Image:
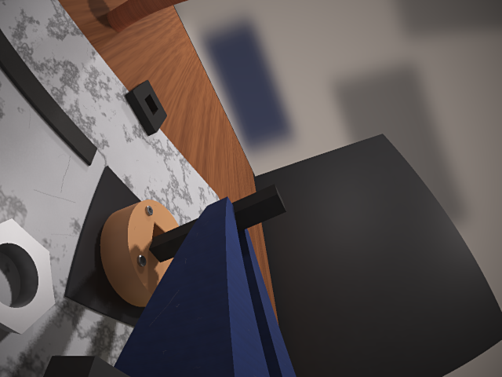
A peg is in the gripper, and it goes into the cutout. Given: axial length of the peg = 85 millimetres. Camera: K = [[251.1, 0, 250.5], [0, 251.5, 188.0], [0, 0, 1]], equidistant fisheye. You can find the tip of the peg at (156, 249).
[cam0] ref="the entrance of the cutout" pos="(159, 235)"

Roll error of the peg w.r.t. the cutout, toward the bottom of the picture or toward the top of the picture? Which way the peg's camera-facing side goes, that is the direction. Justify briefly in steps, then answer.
Across its tip, its midline runs from (151, 243) to (162, 256)
Matched to the cutout, that would run from (150, 245) to (162, 254)
So it's rolled about 20° toward the top of the picture
=> Up
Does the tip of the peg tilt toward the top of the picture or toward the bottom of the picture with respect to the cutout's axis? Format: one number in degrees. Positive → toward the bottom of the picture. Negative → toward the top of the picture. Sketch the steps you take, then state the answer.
Tip at (156, 249)
50 mm back along its center line: (223, 222)
If it were straight, that would be at (226, 229)
The difference has a component of 8.3 px toward the top of the picture
At about 1.73 px/mm, that's 8.3 / 1.73 = 4.8 mm
Its rear end leans asin(4.8 / 50) = 6° that way, so its tip points toward the bottom of the picture
=> 6
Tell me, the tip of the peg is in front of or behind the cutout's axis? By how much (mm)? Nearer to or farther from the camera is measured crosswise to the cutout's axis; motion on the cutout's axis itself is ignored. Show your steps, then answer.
Tip at (156, 249), cutout at (159, 235)
Gap along the axis ≈ 0.9 mm
Pushed straight in, it lands at (155, 250)
Its miss has a component of 7.8 px toward the viewer
Scale that way ≈ 0.8 px/mm
Offset = 7.8 / 0.8 = 9.8 mm
=> 9.8 mm in front
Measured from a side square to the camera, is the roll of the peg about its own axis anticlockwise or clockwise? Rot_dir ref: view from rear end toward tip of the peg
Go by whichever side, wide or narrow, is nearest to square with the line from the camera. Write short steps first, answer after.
Across its tip, its midline runs from (151, 243) to (162, 256)
Square to the camera, that would run from (153, 241) to (160, 258)
So it's rolled about 30° anticlockwise
=> Anticlockwise
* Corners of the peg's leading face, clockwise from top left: (153, 237), (164, 250), (160, 262), (148, 249)
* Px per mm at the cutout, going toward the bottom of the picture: 1.5
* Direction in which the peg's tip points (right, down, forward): [-0.90, 0.40, 0.16]
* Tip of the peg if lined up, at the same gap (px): (160, 235)
